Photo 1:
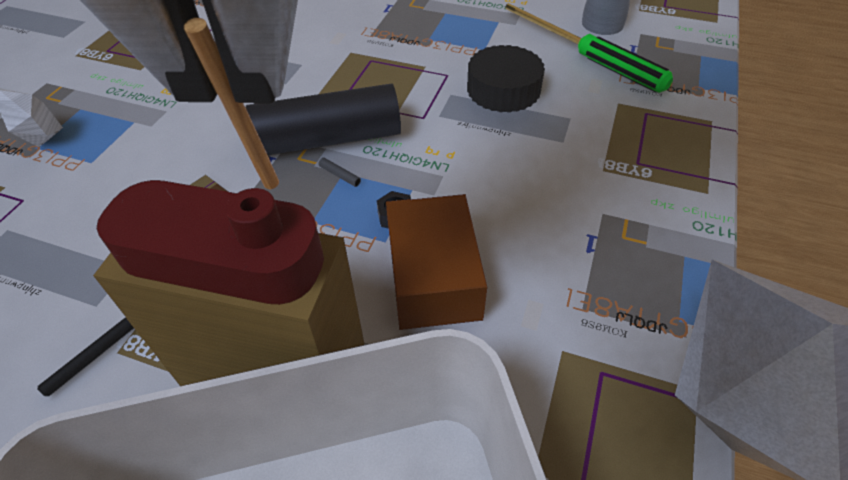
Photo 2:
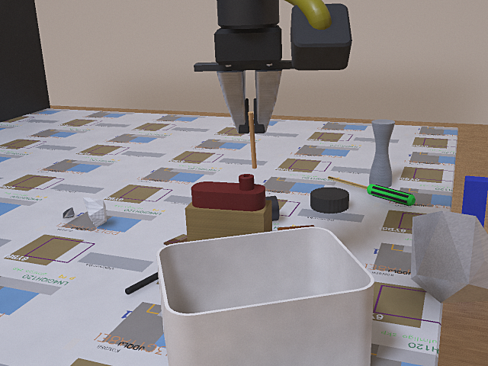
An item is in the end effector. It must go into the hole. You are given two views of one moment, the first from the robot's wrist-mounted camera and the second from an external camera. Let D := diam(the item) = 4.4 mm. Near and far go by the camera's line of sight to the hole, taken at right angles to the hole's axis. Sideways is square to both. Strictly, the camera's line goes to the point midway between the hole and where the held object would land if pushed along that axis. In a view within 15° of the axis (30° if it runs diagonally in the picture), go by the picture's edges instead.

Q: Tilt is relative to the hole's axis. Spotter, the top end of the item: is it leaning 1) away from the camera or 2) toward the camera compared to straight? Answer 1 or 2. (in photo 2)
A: 2
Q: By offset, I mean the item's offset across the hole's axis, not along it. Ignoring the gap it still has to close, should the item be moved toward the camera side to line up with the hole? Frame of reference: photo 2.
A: Yes
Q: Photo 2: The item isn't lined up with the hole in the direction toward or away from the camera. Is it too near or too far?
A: Too far
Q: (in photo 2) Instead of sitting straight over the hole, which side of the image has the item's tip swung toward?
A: Right
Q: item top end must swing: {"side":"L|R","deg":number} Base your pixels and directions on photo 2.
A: {"side":"R","deg":2}
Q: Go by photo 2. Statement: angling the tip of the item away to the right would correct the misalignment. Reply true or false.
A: false
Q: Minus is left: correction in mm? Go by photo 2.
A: -7.8 mm
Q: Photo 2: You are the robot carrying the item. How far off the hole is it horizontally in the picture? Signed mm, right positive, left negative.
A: +7.8 mm
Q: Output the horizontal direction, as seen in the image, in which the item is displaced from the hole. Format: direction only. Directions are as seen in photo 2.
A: right
